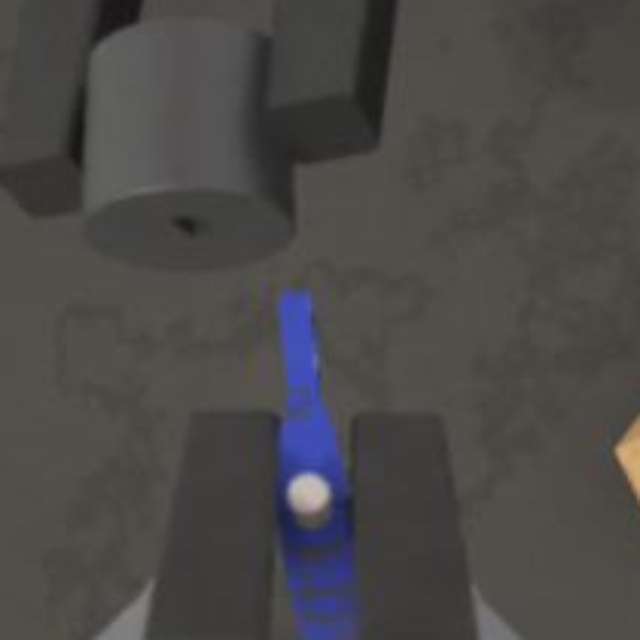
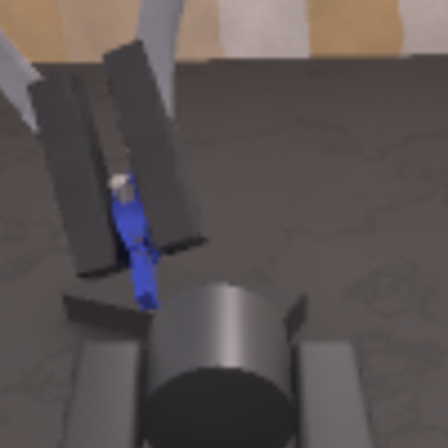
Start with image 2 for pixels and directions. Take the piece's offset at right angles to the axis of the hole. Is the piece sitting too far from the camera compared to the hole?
Yes

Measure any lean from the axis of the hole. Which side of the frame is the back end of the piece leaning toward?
Left

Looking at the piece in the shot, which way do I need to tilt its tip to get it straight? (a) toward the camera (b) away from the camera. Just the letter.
a

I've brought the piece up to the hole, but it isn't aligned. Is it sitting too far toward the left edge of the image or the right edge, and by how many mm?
The left edge, 10.1 mm

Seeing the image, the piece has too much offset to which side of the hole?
The left

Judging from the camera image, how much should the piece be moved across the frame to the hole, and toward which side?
10.1 mm toward the right
